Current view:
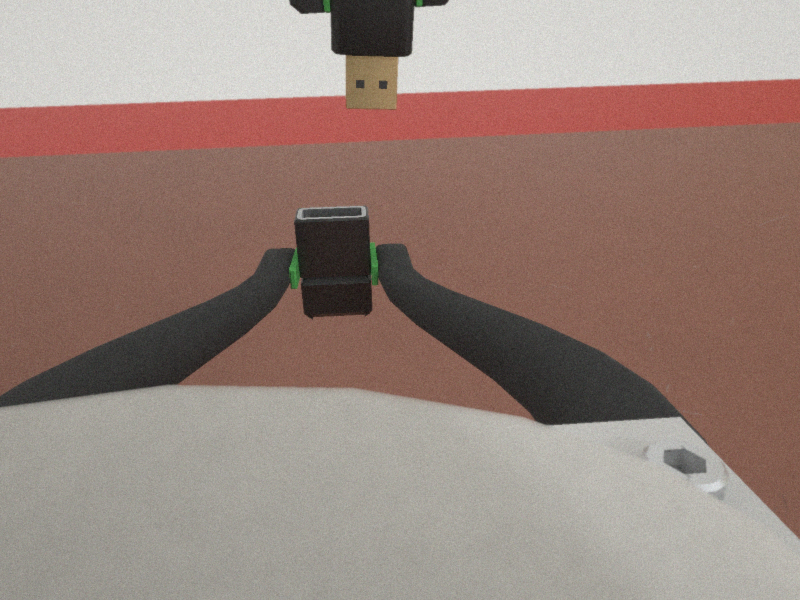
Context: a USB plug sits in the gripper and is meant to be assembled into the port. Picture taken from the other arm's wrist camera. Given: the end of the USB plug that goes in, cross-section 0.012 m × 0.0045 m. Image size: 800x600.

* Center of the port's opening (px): (331, 212)
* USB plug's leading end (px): (370, 107)
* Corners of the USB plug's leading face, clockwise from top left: (345, 104), (395, 105), (396, 110), (345, 109)
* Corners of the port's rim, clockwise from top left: (302, 209), (361, 207), (362, 215), (301, 218)
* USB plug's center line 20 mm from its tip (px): (372, 14)
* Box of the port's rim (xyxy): [301, 207, 362, 218]
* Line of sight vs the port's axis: 69°
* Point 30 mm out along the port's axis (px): (320, 57)
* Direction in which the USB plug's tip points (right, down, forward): [-0.04, 0.85, 0.53]
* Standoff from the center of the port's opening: 15.8 mm
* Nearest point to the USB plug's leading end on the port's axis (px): (326, 136)
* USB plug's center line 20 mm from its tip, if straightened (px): (367, 14)
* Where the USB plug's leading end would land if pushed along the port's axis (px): (373, 171)

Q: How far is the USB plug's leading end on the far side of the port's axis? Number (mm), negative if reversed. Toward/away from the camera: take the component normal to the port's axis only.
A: 28.0

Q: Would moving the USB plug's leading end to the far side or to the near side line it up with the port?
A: Near side

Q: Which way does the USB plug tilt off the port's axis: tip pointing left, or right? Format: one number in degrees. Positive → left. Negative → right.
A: 3

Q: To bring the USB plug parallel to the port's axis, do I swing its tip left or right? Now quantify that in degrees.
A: Right, 3°

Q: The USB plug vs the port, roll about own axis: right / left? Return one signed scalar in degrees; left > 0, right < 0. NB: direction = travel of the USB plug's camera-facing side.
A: 0

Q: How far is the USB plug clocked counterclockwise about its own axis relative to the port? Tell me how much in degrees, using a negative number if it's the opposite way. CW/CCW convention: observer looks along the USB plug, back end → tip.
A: 0

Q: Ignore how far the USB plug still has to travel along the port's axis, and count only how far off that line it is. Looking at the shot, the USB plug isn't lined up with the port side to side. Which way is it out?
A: Right

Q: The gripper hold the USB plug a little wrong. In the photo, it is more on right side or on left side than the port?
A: Right side

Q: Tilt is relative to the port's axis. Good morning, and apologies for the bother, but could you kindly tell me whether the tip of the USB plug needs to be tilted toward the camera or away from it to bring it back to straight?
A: Toward

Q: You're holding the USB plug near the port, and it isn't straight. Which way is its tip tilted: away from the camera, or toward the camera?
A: away

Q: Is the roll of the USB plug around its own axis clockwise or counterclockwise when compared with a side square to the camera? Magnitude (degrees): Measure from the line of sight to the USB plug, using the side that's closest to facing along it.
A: Counterclockwise, 2°
